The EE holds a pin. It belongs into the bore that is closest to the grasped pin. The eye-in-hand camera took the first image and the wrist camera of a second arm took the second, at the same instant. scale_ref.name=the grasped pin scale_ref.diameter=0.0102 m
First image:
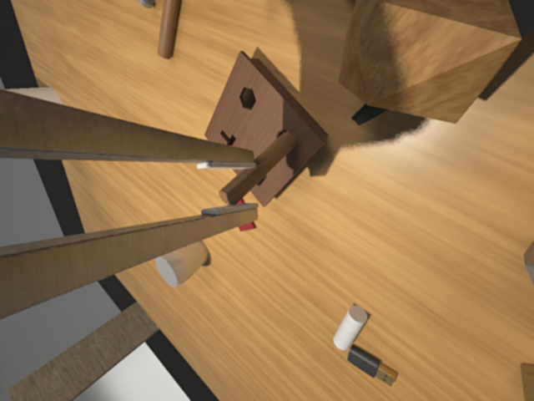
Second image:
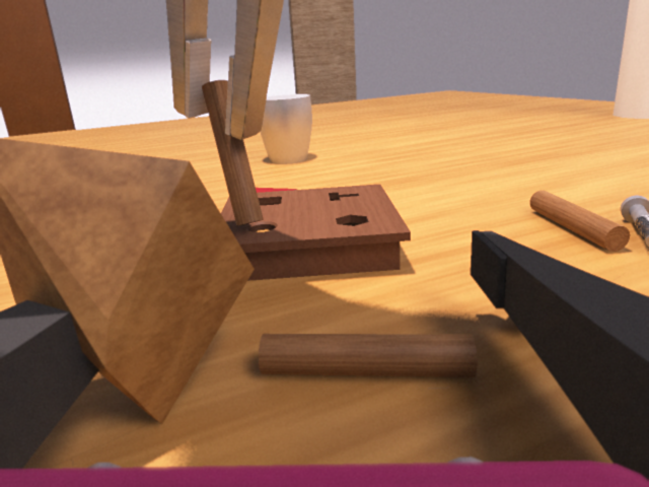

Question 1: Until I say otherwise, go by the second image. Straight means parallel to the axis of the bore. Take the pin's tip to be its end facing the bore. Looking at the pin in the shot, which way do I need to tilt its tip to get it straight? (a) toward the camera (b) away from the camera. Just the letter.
b

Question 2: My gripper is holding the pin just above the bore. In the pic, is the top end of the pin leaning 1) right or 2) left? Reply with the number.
2

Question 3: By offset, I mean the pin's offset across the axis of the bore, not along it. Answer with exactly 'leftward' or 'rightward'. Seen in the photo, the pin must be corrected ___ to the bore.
rightward

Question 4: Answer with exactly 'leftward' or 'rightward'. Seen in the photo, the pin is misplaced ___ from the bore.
leftward

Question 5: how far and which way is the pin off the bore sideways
4.2 mm left

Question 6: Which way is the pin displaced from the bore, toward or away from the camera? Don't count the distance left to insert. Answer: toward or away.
toward
